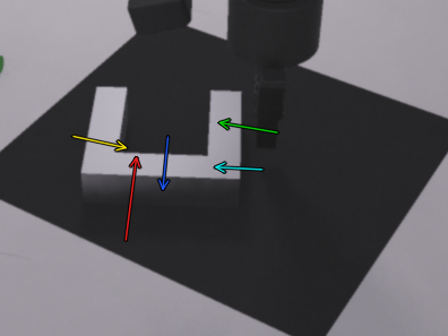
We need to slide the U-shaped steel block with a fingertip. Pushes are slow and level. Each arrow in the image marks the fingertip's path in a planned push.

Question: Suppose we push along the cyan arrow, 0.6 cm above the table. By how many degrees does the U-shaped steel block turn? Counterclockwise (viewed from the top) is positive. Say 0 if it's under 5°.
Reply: 0
